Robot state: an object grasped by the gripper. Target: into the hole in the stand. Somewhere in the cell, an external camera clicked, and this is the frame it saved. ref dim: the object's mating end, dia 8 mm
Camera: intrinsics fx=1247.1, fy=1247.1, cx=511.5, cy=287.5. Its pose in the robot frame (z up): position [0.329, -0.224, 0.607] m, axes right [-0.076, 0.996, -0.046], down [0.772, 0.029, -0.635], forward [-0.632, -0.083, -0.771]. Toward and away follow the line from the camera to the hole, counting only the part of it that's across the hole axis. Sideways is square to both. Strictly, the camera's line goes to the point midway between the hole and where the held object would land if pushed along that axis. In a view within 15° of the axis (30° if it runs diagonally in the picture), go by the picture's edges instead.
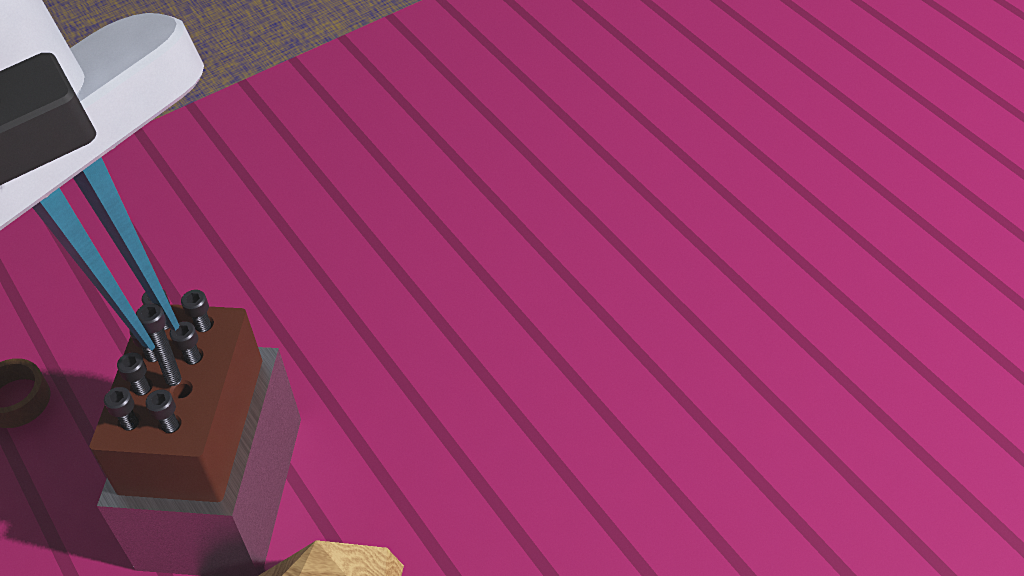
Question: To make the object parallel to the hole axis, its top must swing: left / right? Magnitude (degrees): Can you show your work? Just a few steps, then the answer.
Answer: Bottom at (173, 380)
50 mm back along its center line: (149, 313)
If it were straight, that would be at (145, 316)
The difference has a component of 4.3 px right
At about 2.27 px/mm, that's 4.3 / 2.27 = 1.9 mm
Its top leans asin(1.9 / 50) = 2° that way, so its bottom points left
=> Left, 2°

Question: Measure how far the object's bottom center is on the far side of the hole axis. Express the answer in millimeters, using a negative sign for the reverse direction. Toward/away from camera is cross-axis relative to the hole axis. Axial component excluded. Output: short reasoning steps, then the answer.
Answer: Bottom at (173, 380), hole at (181, 389)
Gap along the axis ≈ 4.3 mm
Pushed straight in, it lands at (176, 385)
Its miss has a component of 5.7 px away from the camera
Scale that way ≈ 1.59 px/mm
Offset = 5.7 / 1.59 = 3.6 mm
=> 3.6

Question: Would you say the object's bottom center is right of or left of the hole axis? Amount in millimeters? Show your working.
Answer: Bottom at (173, 380), hole at (181, 389)
Gap along the axis ≈ 4.3 mm
Pushed straight in, it lands at (176, 385)
Its miss has a component of 3.1 px left
Scale that way ≈ 2.12 px/mm
Offset = 3.1 / 2.12 = 1.5 mm
=> Left, 1.5 mm

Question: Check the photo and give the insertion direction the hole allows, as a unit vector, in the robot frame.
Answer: [0.00, 0.00, -1.00]

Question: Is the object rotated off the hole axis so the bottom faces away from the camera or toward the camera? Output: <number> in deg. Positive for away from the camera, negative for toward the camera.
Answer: -1

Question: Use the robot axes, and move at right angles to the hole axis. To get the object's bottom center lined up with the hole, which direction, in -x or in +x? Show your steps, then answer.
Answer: Move right ≈ 1.5 mm, along [-0.53, 0.85, 0.00]
Move away from the camera ≈ -3.6 mm, along [-0.85, -0.53, 0.00]
x: 1.5 × -0.53 + -3.6 × -0.85 = 2.3 mm
=> +x

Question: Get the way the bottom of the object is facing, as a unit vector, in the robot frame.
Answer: [0.04, -0.02, -1.00]

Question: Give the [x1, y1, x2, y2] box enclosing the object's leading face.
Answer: [165, 373, 181, 386]

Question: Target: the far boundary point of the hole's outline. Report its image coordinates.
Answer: (178, 383)

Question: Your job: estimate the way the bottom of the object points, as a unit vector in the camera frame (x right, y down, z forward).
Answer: [0.02, 0.66, 0.75]

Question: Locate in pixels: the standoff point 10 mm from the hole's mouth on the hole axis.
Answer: (176, 377)

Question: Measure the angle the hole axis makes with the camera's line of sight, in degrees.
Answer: 39°
